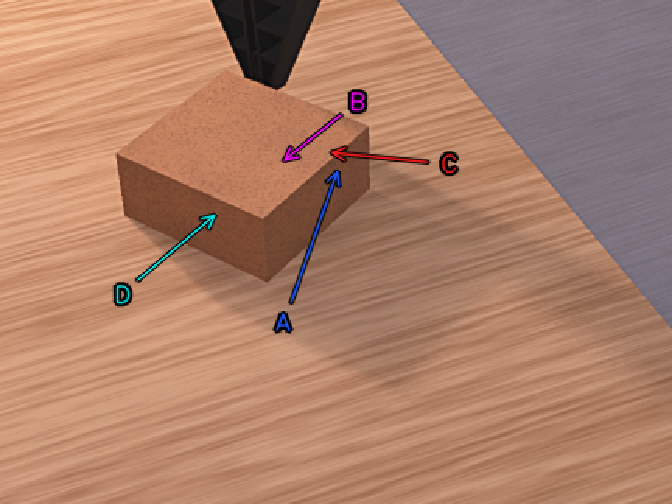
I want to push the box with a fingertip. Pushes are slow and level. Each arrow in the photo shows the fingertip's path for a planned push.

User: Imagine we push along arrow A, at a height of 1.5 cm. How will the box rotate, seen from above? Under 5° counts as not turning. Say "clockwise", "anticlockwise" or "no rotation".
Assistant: anticlockwise
